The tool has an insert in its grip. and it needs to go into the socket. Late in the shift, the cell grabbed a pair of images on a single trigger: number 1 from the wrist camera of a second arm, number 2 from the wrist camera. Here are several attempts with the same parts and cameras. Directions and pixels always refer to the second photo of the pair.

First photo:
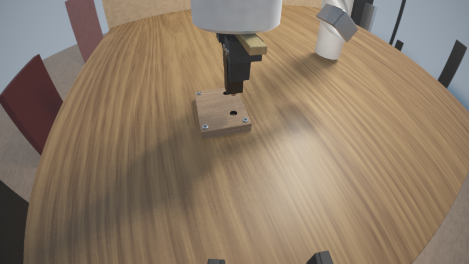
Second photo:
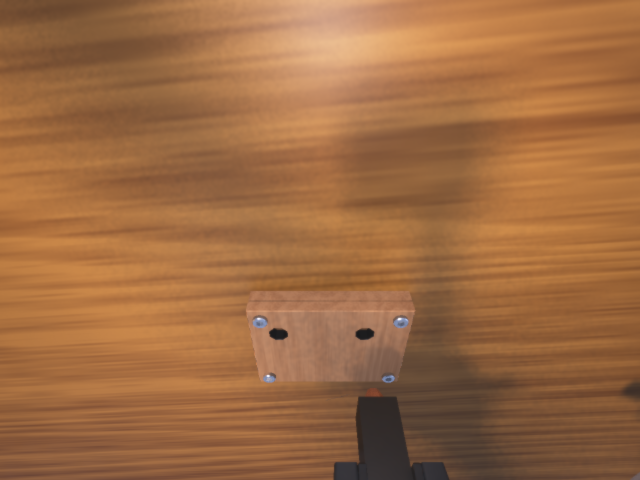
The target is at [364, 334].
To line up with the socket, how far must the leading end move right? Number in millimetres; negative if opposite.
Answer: 0.0
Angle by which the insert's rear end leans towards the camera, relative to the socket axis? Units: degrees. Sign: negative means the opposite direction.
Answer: 0
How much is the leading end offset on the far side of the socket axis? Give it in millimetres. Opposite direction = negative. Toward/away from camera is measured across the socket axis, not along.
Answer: 0.0
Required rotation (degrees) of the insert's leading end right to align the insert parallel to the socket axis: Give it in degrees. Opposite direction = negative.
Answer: 0
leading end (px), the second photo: [372, 390]
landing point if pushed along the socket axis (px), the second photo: [364, 334]

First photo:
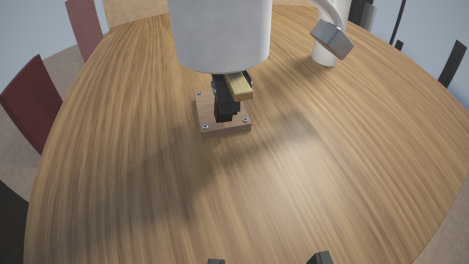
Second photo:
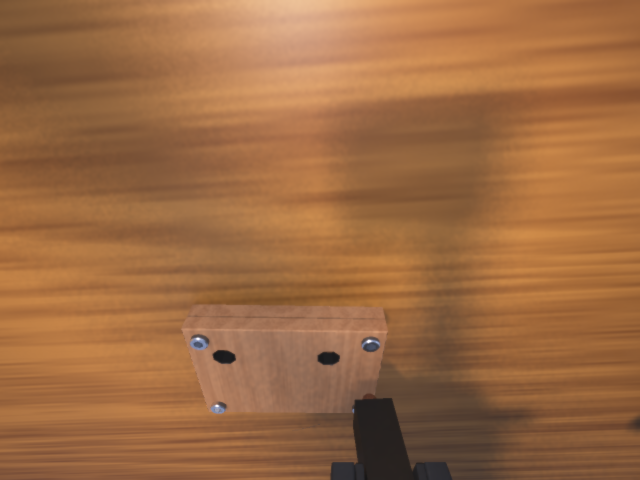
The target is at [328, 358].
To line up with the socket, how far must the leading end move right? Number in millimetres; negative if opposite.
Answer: -13.6
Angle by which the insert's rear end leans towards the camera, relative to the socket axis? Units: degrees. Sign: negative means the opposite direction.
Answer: 5
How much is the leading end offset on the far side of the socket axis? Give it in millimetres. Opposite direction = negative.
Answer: 17.0
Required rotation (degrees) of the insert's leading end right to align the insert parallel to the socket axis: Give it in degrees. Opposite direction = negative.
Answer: 3
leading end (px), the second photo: [368, 396]
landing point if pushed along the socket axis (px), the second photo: [366, 382]

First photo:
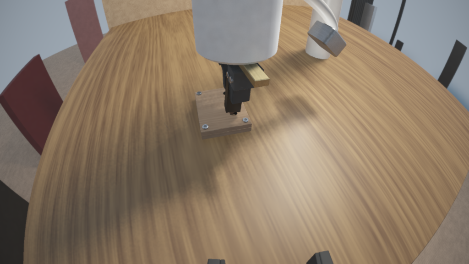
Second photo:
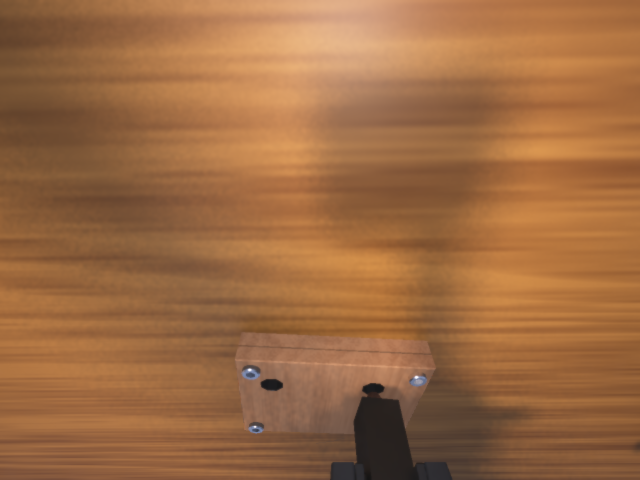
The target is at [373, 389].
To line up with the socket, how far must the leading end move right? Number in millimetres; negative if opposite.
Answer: 0.4
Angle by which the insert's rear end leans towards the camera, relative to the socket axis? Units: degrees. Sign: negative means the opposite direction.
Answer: 6
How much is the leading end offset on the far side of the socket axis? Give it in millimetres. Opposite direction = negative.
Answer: 2.1
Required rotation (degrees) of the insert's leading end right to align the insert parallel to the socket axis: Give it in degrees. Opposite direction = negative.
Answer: 1
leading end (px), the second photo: [372, 395]
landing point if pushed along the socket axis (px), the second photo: [372, 392]

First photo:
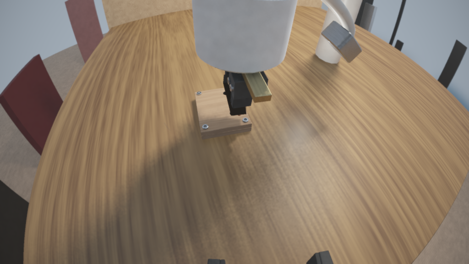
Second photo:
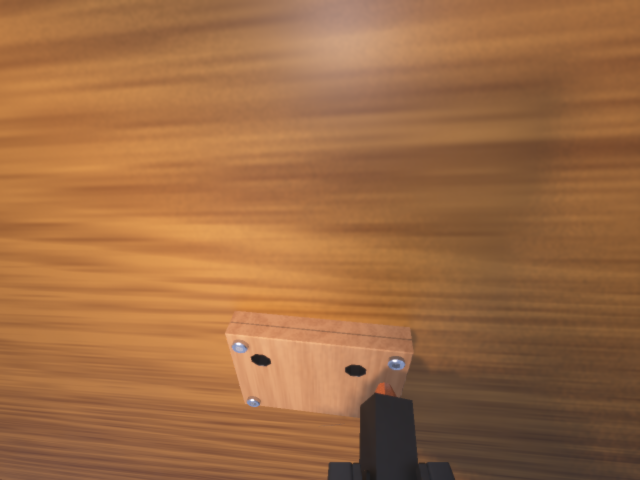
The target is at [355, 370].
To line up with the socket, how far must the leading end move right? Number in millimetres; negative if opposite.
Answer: -10.7
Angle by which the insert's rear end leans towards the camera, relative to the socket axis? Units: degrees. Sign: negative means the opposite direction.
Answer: -10
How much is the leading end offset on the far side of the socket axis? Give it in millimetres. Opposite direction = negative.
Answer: -2.7
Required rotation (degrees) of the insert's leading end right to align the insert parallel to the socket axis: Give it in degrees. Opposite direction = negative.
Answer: -1
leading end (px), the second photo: [384, 384]
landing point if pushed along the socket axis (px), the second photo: [383, 368]

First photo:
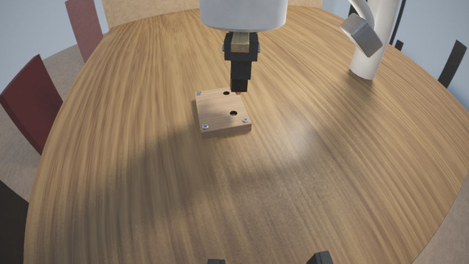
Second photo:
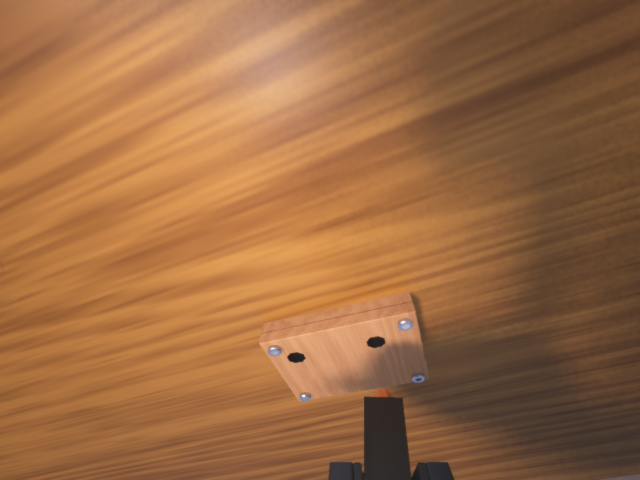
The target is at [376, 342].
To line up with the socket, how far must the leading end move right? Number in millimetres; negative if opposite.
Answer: 0.6
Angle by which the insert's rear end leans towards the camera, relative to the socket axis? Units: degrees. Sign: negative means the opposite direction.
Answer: 3
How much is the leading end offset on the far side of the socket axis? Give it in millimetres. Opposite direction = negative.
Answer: -4.6
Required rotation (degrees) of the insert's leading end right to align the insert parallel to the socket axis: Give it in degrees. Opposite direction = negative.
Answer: -6
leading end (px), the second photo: [383, 392]
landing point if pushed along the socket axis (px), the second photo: [373, 336]

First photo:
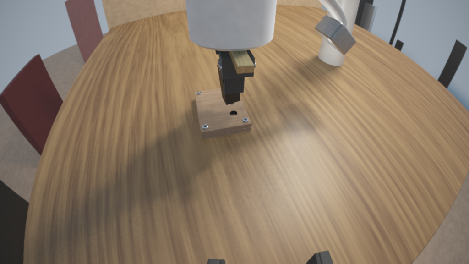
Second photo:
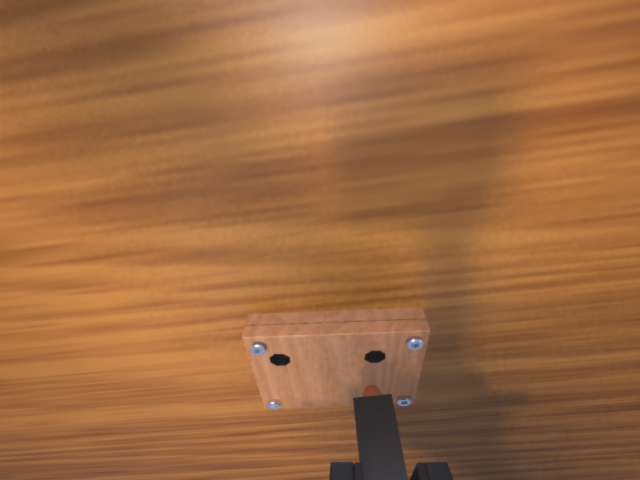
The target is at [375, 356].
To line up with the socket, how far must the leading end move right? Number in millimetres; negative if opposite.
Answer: 3.1
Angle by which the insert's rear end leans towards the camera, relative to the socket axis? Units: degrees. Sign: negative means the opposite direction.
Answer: -5
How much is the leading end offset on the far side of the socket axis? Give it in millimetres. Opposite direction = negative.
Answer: 0.7
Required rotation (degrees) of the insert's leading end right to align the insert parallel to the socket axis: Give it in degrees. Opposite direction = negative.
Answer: 0
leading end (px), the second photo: [371, 387]
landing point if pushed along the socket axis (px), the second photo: [367, 358]
